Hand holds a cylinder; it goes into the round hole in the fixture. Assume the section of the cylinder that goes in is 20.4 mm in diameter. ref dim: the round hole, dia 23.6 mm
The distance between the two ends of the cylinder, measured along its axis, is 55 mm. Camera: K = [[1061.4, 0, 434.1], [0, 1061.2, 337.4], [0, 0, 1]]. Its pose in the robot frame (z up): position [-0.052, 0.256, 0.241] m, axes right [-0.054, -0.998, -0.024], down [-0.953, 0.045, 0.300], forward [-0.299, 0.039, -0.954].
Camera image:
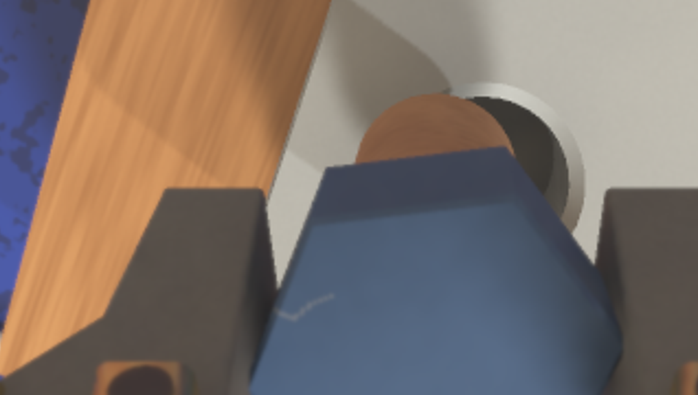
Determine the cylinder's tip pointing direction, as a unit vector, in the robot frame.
[0.14, 0.01, -0.99]

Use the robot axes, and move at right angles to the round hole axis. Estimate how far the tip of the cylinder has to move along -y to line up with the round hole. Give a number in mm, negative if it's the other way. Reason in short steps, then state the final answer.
Move right ≈ 6.1 mm, along [-0.05, -1.00, 0.00]
Move toward the bottom of the picture ≈ 3.1 mm, along [-1.00, 0.05, 0.00]
y: 6.1 × -1.0 + 3.1 × 0.05 = -5.9 mm
So: 5.9

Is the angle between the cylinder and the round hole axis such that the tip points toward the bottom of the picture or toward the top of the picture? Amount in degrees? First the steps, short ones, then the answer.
Tip at (435, 170)
50 mm back along its center line: (434, 339)
If it were straight, that would be at (421, 260)
The difference has a component of 80.0 px toward the bottom of the picture
At about 11.45 px/mm, that's 80.0 / 11.45 = 7.0 mm
Its rear end leans asin(7.0 / 50) = 8° that way, so its tip points toward the top of the picture
So: Up, 8°

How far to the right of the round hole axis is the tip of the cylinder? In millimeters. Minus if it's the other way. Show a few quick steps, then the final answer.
Tip at (435, 170), round hole at (481, 188)
Gap along the axis ≈ 5.4 mm
Pushed straight in, it lands at (436, 164)
Its miss has a component of 45.8 px left
Scale that way ≈ 7.51 px/mm
Offset = 45.8 / 7.51 = 6.1 mm
So: -6.1

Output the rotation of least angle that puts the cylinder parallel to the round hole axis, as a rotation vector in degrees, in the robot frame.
[-1, 8, 0]

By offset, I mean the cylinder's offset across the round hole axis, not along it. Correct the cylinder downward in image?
Yes

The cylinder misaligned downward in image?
No

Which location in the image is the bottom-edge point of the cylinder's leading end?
(435, 234)

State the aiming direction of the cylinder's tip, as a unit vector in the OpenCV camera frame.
[0.00, -0.43, 0.90]

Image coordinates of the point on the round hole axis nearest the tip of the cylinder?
(482, 195)
